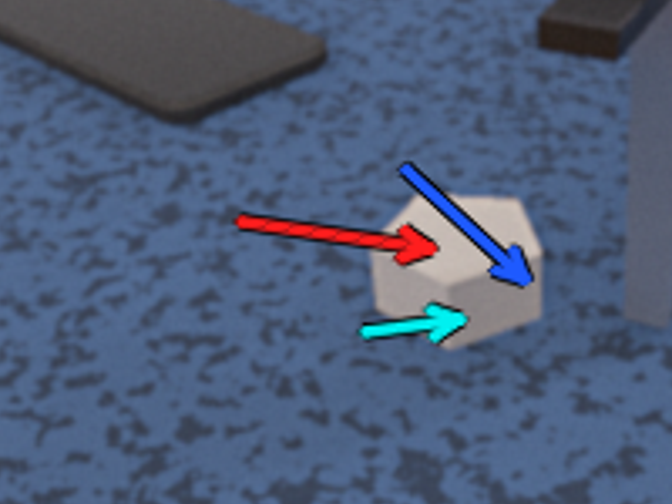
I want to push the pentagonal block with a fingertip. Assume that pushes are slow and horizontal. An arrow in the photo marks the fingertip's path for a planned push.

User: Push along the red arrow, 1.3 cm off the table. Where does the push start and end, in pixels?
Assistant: From (241, 221) to (429, 248)

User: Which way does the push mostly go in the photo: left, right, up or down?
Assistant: right

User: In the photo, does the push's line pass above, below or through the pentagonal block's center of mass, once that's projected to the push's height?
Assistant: Through it

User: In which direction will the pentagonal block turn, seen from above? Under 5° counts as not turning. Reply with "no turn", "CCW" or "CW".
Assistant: no turn
